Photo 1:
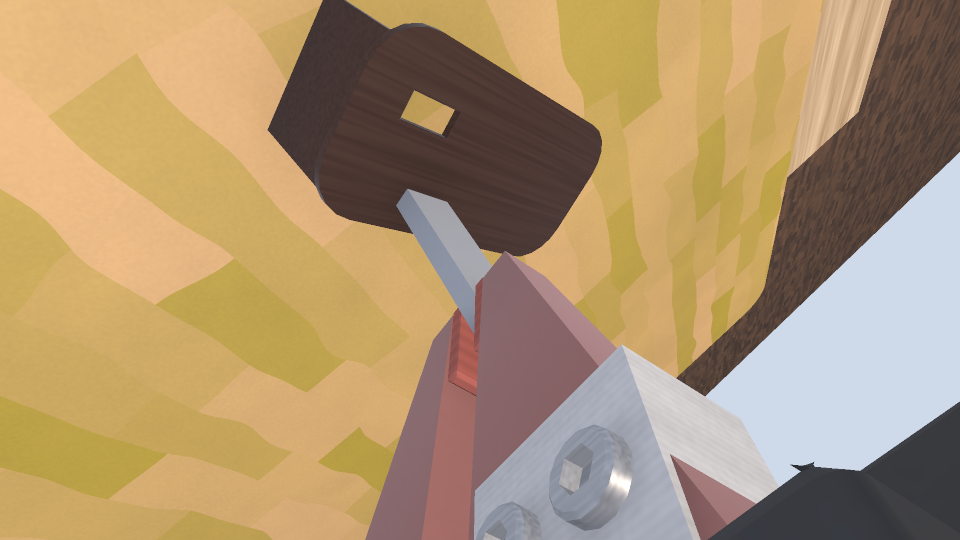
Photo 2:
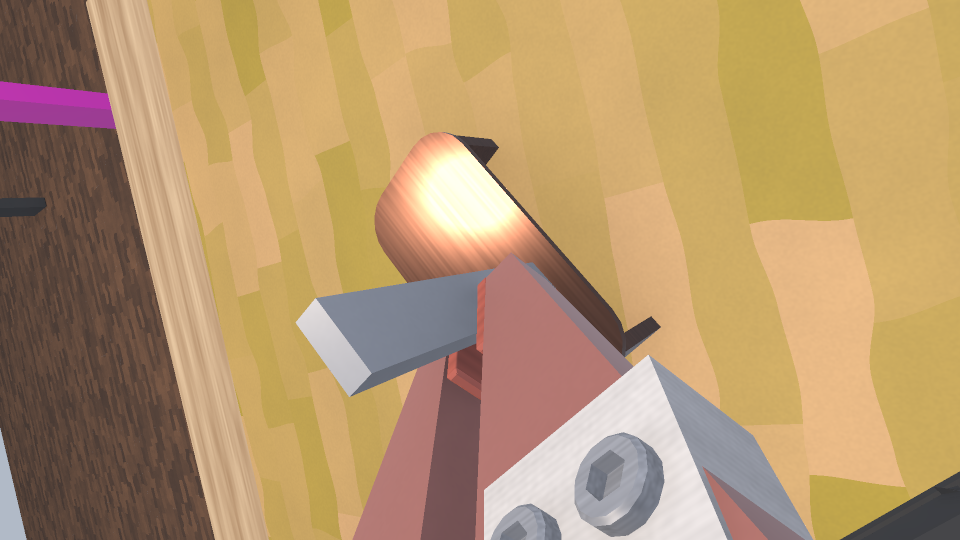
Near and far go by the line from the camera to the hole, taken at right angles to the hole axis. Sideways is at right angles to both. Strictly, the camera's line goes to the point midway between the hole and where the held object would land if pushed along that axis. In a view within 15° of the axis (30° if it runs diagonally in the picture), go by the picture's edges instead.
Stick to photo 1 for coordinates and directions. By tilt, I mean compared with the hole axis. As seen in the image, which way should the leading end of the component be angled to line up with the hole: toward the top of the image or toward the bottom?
bottom
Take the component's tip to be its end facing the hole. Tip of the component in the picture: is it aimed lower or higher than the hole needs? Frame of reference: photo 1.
higher
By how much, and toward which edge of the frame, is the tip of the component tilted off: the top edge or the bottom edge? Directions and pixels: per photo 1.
9° toward the top edge
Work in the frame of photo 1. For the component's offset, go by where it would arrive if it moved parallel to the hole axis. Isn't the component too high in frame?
No
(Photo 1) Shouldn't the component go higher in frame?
Yes
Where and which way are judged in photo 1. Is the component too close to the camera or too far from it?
Too far
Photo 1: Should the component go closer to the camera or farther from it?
Closer
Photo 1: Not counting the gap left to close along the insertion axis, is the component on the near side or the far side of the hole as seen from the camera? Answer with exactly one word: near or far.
far
